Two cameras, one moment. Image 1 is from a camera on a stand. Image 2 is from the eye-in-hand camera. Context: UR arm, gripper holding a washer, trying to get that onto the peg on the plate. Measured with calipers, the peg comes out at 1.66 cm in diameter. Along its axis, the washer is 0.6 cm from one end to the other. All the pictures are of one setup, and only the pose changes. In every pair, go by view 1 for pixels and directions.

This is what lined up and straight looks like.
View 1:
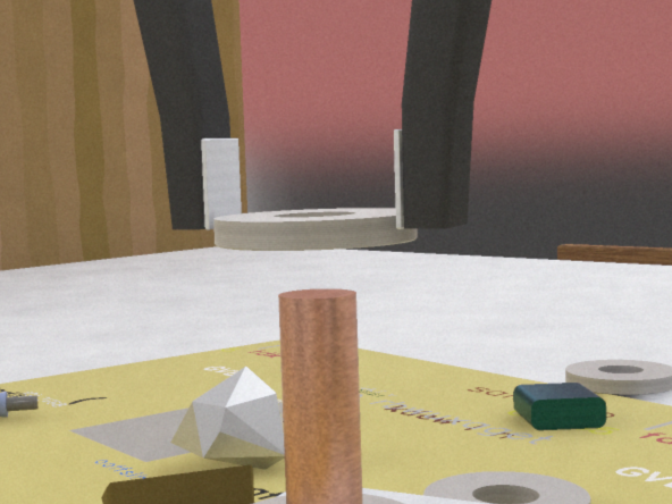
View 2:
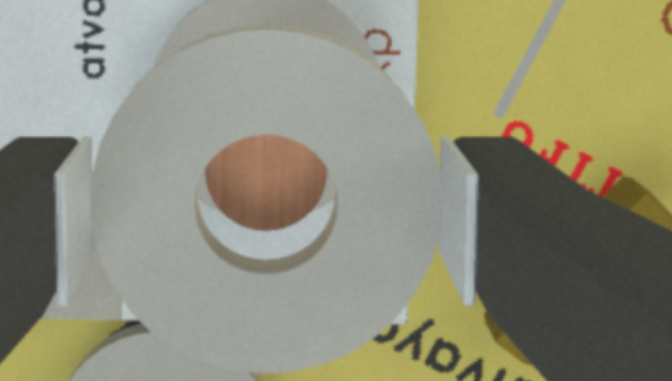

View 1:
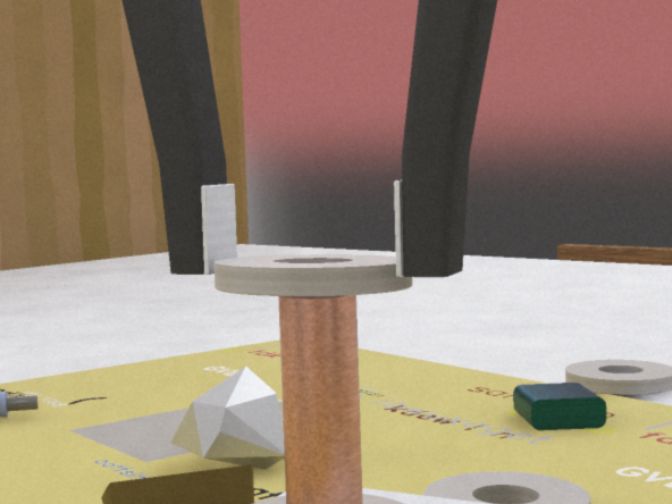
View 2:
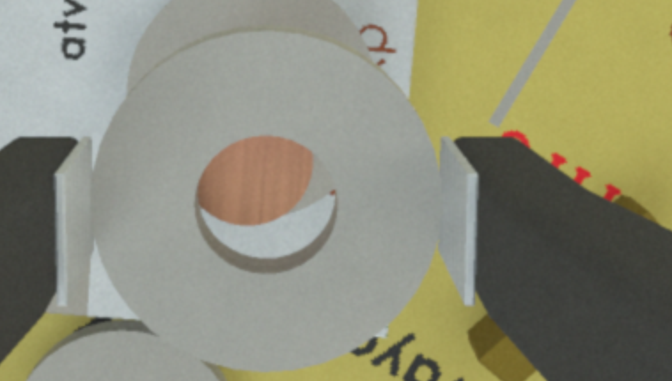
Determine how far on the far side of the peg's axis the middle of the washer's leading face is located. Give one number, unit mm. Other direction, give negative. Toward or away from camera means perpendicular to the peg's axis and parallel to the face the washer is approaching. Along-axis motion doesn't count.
4
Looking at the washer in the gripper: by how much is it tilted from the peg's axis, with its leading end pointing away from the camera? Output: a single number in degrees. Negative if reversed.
-2
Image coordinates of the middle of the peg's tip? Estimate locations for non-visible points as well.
(317, 293)
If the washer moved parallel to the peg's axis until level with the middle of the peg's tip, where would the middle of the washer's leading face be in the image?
(313, 291)

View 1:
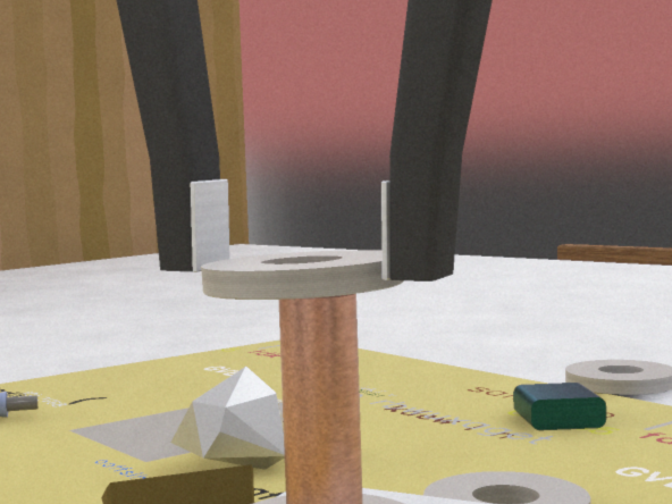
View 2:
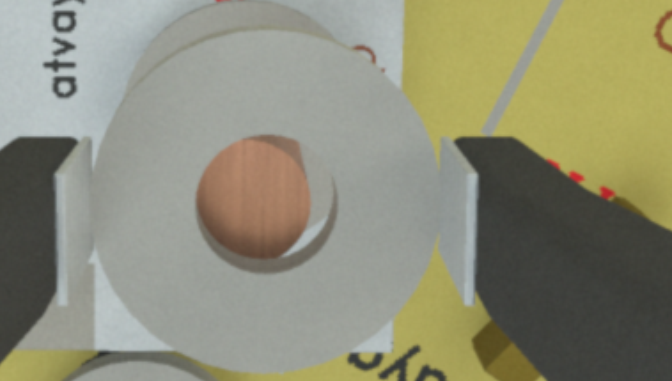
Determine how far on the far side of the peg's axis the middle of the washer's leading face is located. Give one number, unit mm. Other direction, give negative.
-1
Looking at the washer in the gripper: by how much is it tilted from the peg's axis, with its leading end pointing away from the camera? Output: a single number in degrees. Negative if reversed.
-1
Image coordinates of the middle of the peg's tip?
(317, 293)
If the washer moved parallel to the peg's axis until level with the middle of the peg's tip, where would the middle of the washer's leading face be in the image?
(303, 294)

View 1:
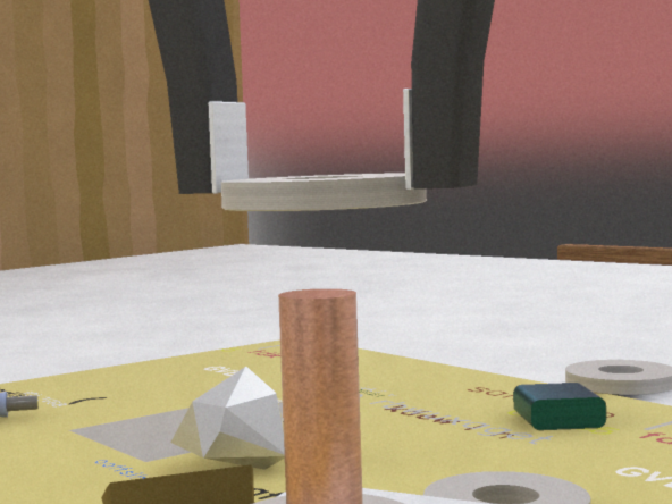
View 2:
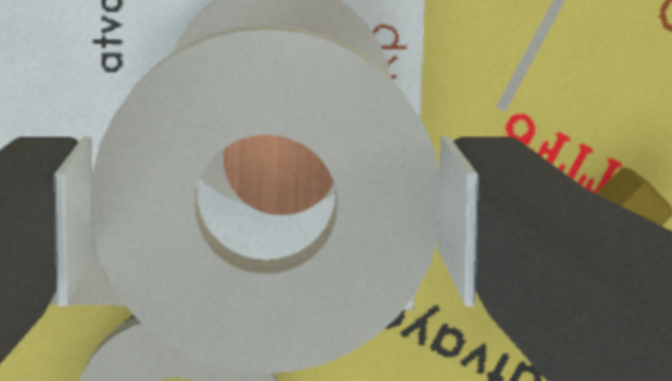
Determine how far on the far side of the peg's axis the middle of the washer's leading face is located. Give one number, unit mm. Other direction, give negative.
-1
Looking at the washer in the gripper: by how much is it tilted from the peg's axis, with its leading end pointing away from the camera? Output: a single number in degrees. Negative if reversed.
0
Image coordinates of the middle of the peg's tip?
(317, 293)
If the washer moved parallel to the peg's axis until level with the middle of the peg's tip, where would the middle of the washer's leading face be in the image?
(326, 293)
